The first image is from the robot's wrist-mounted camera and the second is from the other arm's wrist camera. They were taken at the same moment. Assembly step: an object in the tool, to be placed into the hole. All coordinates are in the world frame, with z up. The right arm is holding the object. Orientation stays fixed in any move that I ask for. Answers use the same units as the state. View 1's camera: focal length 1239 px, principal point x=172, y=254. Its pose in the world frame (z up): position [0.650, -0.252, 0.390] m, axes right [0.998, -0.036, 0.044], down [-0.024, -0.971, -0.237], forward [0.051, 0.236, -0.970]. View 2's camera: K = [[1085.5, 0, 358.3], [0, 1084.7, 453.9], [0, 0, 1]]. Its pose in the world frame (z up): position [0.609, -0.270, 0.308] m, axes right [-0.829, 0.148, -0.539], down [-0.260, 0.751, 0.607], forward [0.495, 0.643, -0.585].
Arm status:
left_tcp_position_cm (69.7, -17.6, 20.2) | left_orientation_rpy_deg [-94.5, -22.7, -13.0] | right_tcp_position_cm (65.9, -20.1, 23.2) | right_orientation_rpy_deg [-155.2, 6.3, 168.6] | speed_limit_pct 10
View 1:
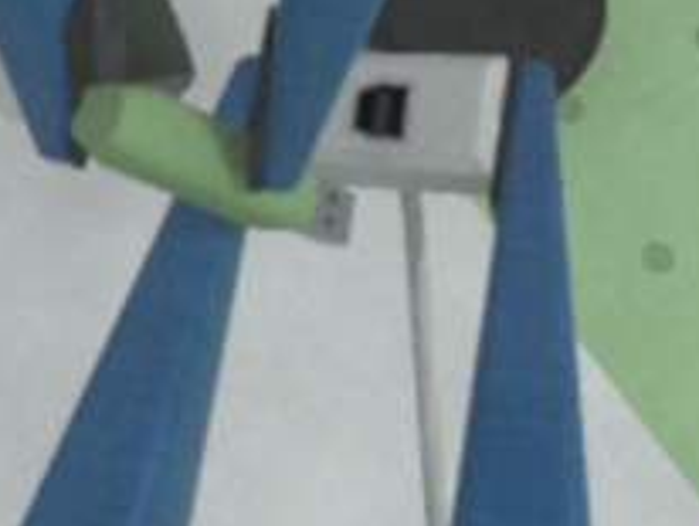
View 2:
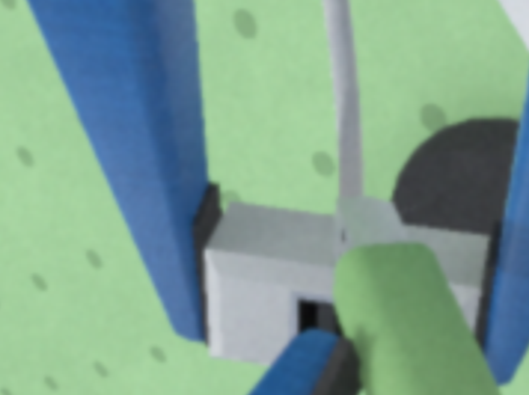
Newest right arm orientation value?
[-155.2, 6.3, 168.6]
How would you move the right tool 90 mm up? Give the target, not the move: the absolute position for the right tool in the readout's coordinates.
(65.9, -20.1, 32.2)
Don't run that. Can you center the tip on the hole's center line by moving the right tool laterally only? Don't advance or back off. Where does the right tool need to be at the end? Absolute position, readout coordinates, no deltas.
(66.7, -18.4, 23.5)
